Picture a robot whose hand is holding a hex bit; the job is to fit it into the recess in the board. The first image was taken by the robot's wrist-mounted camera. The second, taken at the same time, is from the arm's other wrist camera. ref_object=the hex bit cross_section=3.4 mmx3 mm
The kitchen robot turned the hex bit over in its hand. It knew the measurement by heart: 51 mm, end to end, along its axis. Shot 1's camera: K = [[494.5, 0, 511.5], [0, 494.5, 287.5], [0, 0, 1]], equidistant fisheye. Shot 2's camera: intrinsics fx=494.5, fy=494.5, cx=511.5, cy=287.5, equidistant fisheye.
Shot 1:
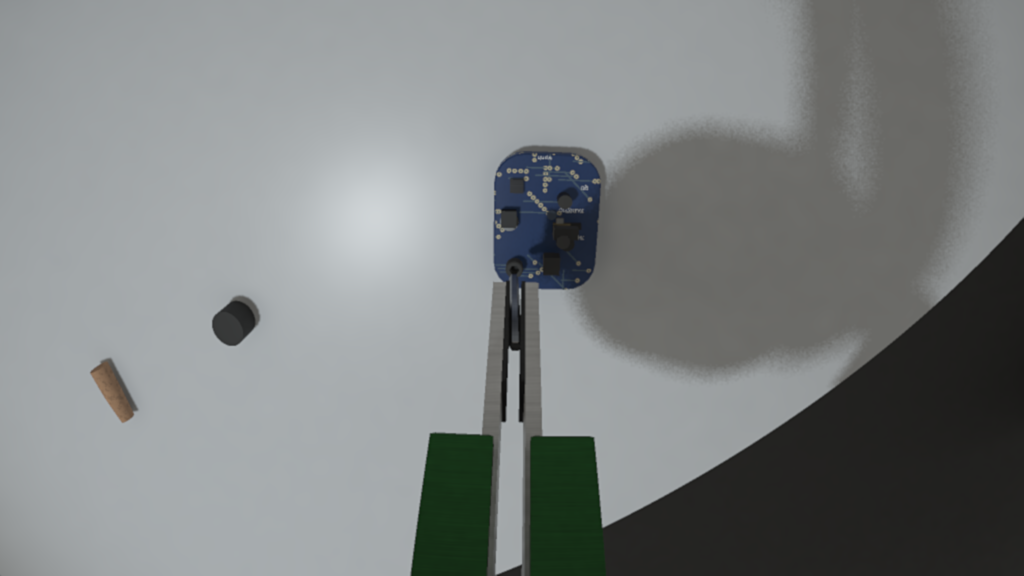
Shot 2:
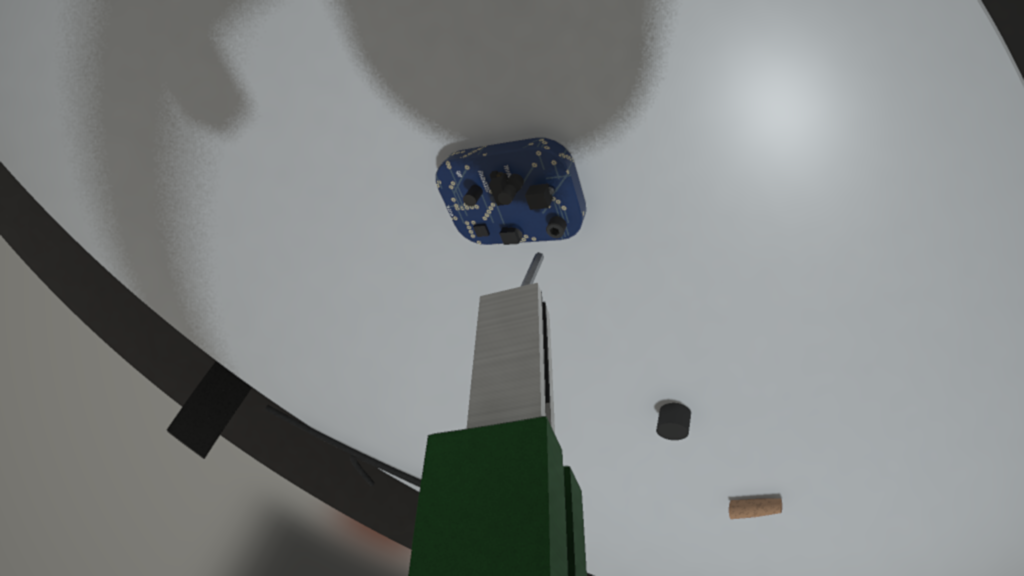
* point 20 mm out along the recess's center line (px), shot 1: (513, 289)
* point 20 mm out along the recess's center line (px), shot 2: (540, 266)
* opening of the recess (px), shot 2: (554, 231)
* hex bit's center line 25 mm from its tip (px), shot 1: (514, 306)
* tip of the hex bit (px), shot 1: (513, 278)
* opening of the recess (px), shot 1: (514, 270)
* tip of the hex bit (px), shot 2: (539, 255)
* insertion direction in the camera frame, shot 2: [0.31, -0.68, 0.67]
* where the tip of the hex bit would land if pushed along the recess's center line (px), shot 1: (514, 265)

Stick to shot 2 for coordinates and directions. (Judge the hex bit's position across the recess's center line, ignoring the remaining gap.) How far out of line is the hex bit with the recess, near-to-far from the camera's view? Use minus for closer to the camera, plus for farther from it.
+1 mm
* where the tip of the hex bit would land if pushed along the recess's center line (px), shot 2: (549, 232)

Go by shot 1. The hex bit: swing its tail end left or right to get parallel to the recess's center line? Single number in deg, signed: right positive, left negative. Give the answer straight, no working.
-1

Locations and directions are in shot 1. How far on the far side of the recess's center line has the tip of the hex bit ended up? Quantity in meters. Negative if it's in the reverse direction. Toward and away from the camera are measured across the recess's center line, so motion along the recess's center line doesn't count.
-0.002

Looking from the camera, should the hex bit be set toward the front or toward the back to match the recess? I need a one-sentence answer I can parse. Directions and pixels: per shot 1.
It should be set toward the back.
